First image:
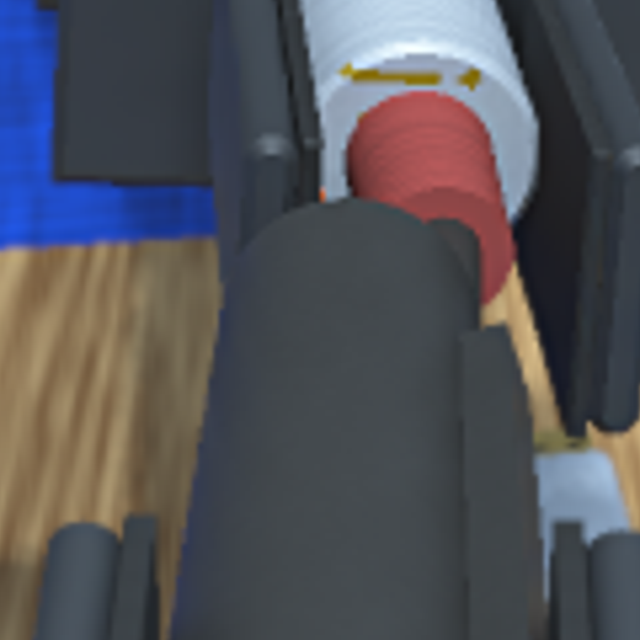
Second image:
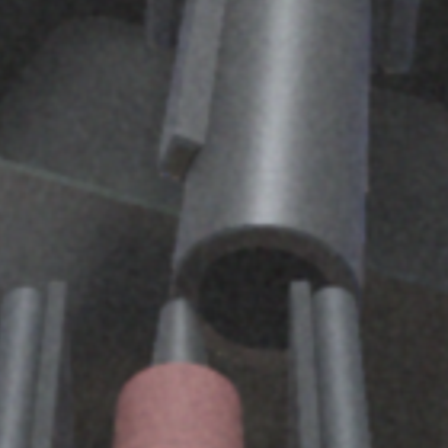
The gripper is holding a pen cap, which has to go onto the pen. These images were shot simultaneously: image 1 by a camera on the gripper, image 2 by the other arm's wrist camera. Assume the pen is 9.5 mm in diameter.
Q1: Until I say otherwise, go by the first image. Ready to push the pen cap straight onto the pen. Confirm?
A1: Not yet. Tilt the pen cap's tail end 5° right and 4° away from the camera, pivoting on its leading end. Move the pen cap 5.8 mm right and 2.2 mm away from the camera. Then slide it straight on.
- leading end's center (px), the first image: [349, 318]
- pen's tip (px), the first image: [458, 325]
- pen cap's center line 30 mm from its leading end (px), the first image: [335, 570]
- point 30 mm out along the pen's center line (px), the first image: [525, 605]
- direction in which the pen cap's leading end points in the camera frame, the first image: [0.01, -0.20, 0.98]
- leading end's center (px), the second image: [265, 299]
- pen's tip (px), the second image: [180, 314]
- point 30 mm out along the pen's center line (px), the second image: [184, 77]
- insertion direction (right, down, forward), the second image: [0.00, 0.47, -0.88]
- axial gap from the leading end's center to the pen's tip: 0.9 mm
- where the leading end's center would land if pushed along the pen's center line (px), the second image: [265, 307]
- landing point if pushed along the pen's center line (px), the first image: [348, 311]
